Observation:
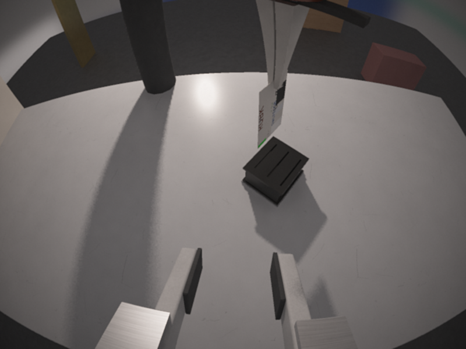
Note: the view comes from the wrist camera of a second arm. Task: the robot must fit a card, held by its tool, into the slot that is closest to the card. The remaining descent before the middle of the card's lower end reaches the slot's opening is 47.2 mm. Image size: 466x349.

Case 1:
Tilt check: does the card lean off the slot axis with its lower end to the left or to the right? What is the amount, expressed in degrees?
right, 3°
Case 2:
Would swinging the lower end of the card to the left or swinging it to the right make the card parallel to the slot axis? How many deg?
left, 3°
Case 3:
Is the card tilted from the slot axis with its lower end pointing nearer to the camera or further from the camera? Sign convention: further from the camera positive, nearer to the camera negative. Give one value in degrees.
-1
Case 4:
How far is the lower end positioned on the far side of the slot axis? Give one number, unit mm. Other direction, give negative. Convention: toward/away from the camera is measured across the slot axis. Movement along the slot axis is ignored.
-1.7
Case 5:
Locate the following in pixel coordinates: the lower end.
[269, 135]
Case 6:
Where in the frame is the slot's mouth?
[266, 155]
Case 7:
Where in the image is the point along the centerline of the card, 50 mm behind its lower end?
[272, 106]
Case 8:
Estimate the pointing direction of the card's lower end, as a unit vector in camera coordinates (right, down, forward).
[0.06, 0.53, 0.85]
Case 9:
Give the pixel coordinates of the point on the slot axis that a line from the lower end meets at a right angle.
[269, 134]
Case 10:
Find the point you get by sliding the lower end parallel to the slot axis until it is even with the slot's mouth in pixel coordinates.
[266, 156]
